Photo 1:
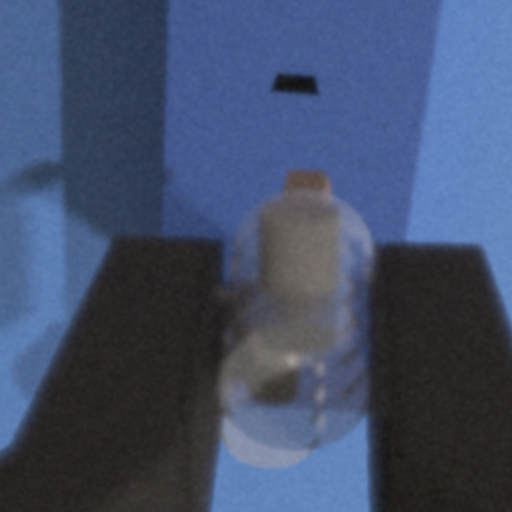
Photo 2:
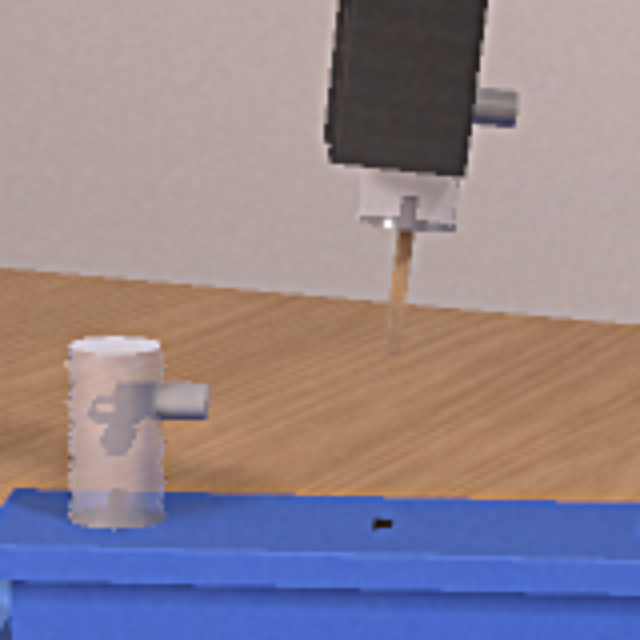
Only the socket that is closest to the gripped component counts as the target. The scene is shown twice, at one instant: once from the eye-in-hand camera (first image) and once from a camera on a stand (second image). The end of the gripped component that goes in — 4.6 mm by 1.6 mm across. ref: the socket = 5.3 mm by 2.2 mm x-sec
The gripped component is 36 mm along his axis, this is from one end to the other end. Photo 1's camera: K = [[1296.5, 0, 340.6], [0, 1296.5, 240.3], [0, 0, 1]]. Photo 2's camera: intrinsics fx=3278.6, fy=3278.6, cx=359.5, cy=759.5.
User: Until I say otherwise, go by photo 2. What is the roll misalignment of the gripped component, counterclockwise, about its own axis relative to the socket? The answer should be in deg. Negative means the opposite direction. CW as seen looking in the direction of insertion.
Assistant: 4

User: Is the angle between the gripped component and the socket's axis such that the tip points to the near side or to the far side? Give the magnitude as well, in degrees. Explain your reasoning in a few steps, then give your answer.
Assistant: If it were straight, the gripped component would be seen about 79° from end-on
It's seen about 81° from end-on
Its rear end leans 81 - 79 = 2° to the far side, so its tip points to the near side
=> Near side, 2 degrees

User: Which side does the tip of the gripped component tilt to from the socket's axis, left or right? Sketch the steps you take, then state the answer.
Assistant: Tip at [391, 354]
20 mm back along its center line: [411, 182]
If it were straight, that would be at [394, 181]
The difference has a component of 17.1 px right
At about 8.72 px/mm, that's 17.1 / 8.72 = 2.0 mm
Its rear end leans asin(2.0 / 20) = 6° that way, so its tip points left
=> Left

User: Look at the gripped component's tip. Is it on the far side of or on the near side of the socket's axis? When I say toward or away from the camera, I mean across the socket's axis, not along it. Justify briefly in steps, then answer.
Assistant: Photo 2: tip at [391, 354], socket at [382, 523]
Photo 1: tip at [307, 176], socket at [295, 84]
Let g be the gap along the axis, d the offset away from photo 2's camera, and s the offset to the right in photo 2
s ≈ 0.7 mm
In photo 2 it looks 19.7 mm out along the axis: 0.97 g + 0.24 d = 19.7
In photo 1 it looks 1.3 mm across the axis (right is positive): -1.0 d + 0.03 s = 1.3
Solving: g = 20.6 mm, d = -1.3 mm
=> Near side
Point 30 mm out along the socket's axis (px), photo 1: [292, 235]
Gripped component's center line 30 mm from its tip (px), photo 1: [297, 344]
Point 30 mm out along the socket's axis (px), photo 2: [387, 272]
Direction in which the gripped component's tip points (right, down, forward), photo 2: [-0.11, 0.95, 0.28]
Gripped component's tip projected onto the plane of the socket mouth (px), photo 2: [388, 526]
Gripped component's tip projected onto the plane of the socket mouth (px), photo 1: [307, 79]

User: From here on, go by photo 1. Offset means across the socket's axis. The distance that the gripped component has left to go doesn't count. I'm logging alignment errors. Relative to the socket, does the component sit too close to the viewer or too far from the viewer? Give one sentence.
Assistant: It sits too close to the viewer.

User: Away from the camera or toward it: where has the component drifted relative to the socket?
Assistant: Toward it
